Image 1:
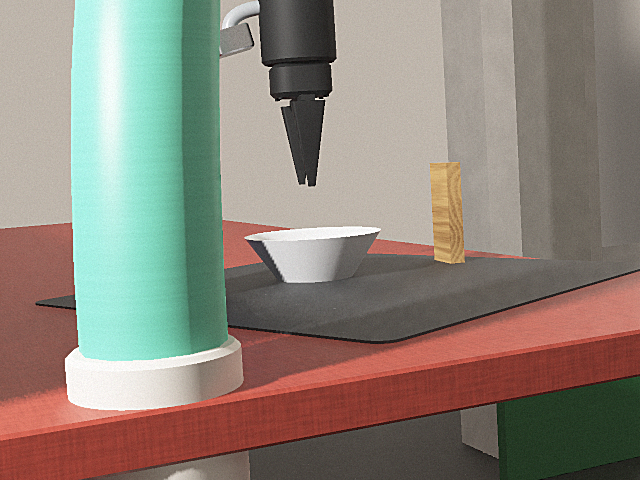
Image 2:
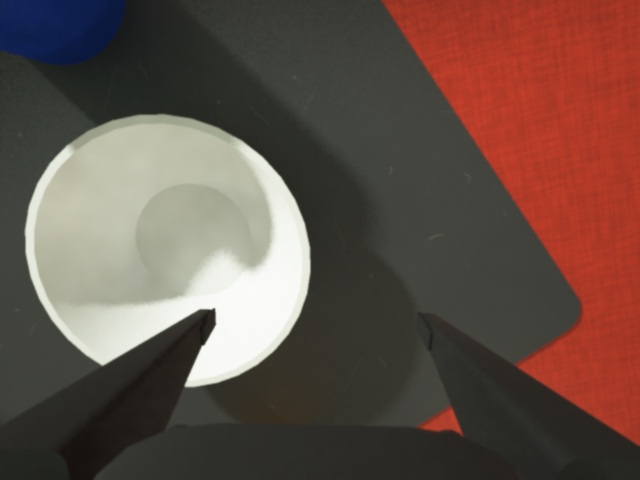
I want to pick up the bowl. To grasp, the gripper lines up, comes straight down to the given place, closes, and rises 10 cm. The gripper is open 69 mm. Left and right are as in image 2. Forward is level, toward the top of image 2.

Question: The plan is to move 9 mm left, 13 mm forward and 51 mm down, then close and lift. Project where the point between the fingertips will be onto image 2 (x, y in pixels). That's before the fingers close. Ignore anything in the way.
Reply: [298, 244]

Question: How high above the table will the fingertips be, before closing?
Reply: 31 mm

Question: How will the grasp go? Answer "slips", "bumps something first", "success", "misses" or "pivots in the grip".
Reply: pivots in the grip

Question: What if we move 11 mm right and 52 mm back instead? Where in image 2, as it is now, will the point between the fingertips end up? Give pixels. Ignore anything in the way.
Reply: [346, 446]

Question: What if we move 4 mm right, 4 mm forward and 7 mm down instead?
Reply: [328, 299]
